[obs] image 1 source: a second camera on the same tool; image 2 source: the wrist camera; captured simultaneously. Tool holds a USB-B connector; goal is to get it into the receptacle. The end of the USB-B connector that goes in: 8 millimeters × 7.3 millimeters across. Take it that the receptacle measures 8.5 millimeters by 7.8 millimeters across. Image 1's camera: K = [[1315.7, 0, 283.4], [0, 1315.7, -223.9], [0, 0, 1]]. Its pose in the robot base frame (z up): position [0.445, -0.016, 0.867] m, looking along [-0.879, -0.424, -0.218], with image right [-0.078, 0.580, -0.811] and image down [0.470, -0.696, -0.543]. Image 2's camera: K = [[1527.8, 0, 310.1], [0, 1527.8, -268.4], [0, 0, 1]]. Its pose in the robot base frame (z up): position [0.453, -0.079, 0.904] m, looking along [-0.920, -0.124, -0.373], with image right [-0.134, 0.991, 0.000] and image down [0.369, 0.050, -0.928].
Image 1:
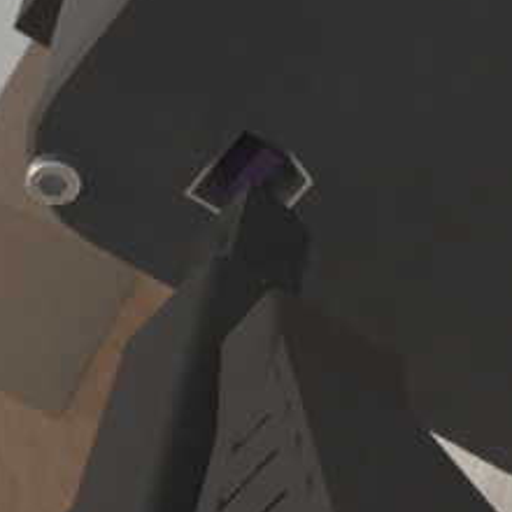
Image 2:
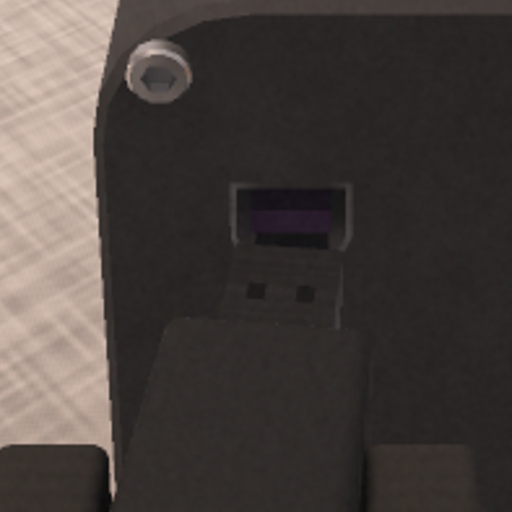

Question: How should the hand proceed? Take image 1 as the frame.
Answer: Tilt the USB-B connector's tail end 8° right, pivoting on its tip. Shift the USB-B connector 0.6 mm left. Then slide it straight in.
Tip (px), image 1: (258, 229)
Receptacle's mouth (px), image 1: (253, 182)
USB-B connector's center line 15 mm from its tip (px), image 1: (226, 368)
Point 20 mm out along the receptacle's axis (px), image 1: (247, 355)
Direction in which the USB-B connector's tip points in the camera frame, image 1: [0.15, -0.39, 0.91]
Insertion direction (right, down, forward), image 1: [0.00, -0.37, 0.93]
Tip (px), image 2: (290, 287)
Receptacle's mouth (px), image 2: (291, 228)
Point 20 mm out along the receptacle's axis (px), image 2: (287, 432)
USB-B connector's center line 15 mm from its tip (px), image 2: (263, 429)
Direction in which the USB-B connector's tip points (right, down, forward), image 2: [0.11, -0.27, 0.96]
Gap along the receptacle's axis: 5.7 mm
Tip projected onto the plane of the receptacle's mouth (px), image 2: (291, 236)
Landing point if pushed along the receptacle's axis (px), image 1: (259, 186)

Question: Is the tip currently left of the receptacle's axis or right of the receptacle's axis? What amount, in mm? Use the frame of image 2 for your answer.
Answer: 0.0 mm
